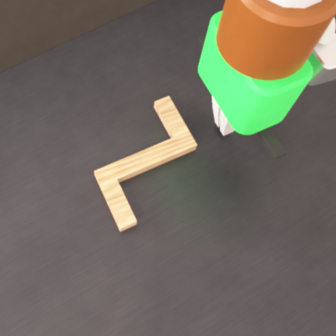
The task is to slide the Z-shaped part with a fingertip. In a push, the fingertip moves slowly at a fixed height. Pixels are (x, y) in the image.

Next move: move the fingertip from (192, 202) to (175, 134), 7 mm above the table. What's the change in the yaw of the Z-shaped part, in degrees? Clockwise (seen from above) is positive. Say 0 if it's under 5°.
-22
